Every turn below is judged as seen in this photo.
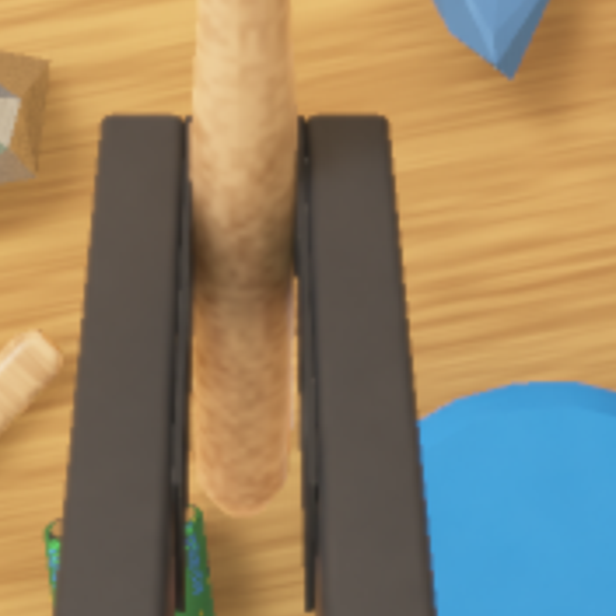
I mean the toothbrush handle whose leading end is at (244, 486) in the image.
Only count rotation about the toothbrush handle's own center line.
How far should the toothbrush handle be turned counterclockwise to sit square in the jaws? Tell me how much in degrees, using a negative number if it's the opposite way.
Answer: 4.9
